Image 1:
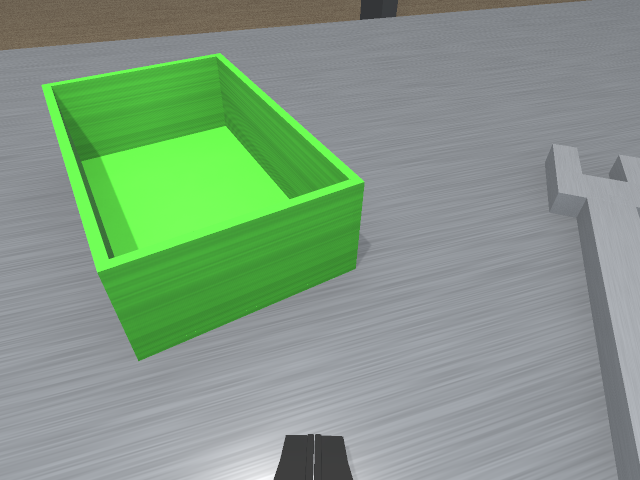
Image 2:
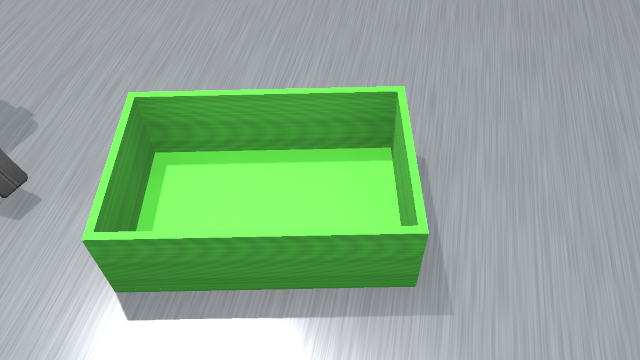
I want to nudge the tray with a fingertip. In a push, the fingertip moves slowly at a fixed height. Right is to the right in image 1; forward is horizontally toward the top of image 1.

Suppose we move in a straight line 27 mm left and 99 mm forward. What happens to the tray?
It slides, and turns counterclockwise by about 10° (seen from above).

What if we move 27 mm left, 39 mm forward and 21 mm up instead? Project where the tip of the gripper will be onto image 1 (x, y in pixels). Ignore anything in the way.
(229, 288)

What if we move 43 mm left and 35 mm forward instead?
(188, 339)

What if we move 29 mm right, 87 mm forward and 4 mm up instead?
(385, 233)

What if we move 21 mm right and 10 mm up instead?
(393, 427)

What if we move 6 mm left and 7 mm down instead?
(293, 453)

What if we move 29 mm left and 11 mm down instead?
(215, 458)
